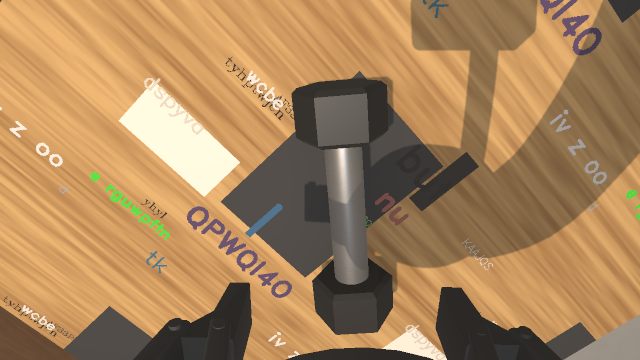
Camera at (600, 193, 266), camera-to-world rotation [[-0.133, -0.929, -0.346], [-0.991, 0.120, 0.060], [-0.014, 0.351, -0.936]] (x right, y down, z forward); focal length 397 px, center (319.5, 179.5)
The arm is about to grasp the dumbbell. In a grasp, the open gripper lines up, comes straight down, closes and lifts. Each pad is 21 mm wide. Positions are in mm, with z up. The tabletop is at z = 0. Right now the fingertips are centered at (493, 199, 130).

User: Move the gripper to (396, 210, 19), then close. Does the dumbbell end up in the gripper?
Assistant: No

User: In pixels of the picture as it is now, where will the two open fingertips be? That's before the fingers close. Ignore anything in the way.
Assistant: (287, 316) and (389, 318)
